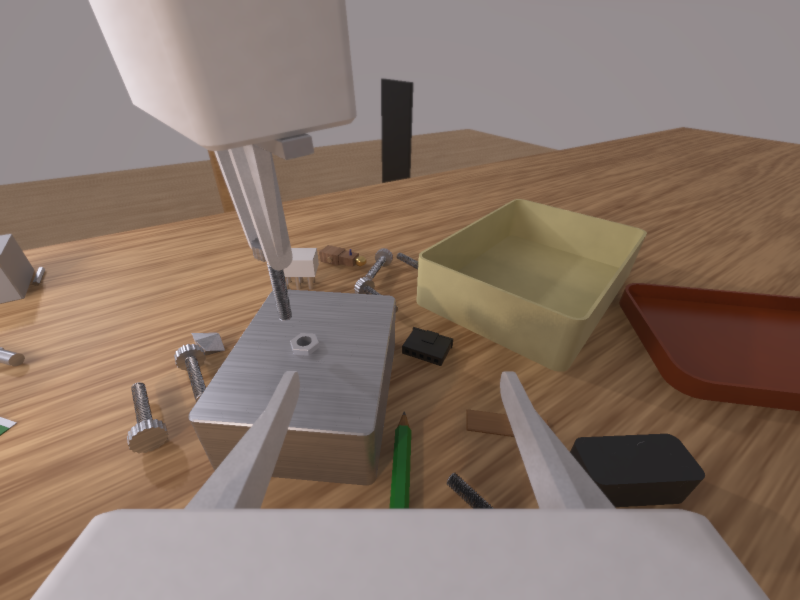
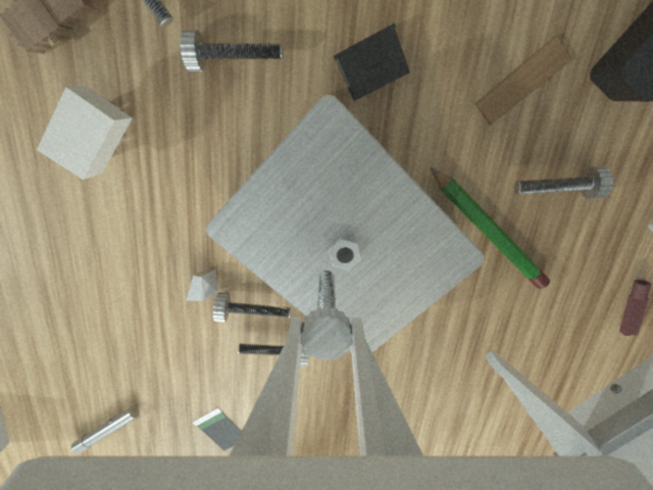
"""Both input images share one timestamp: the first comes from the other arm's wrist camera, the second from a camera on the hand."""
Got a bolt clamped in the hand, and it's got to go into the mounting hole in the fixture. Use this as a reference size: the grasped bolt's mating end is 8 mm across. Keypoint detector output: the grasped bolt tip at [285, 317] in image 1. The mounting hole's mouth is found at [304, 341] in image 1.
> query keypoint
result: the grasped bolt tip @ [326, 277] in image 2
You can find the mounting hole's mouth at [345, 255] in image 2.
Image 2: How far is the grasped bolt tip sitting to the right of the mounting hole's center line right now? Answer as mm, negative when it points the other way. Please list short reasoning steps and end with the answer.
Tip at [326, 277], mounting hole at [345, 255]
Gap along the axis ≈ 14.9 mm
Pushed straight in, it lands at [326, 264]
Its miss has a component of 19.2 px left
Scale that way ≈ 1.92 px/mm
Offset = 19.2 / 1.92 = 10.0 mm
Answer: -10.0
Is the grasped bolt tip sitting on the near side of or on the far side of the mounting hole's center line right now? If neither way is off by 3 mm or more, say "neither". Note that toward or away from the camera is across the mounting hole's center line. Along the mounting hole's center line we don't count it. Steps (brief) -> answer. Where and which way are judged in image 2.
Image 2: tip at [326, 277], mounting hole at [345, 255]
Image 1: tip at [285, 317], mounting hole at [304, 341]
Let g be the gap along the axis, d the offset away from image 2's camera, and s the offset to the right in image 2
s ≈ -10.0 mm
In image 2 it looks 9.5 mm out along the axis: 0.4 g + 0.91 d + 0.06 s = 9.5
In image 1 it looks 16.0 mm out along the axis: 0.77 g - 0.27 d - 0.58 s = 16.0
Solving: g = 14.8 mm, d = 4.6 mm
Answer: far side
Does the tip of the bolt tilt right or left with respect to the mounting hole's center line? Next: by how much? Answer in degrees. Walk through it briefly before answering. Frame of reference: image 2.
Tip at [326, 277]
30 mm back along its center line: [326, 310]
If it were straight, that would be at [326, 310]
The difference has a component of 0.0 px right
At about 2.43 px/mm, that's 0.0 / 2.43 = 0.0 mm
Its tail end leans asin(0.0 / 30) = 0° that way
Answer: 0°
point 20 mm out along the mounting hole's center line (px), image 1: [299, 314]
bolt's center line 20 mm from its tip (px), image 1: [279, 289]
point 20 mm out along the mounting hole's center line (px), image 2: [347, 272]
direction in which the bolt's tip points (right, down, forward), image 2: [0.00, -0.37, 0.93]
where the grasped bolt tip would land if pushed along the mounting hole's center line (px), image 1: [289, 336]
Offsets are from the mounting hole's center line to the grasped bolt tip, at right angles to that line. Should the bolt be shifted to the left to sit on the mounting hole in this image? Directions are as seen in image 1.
No
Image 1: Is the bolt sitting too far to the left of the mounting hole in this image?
Yes
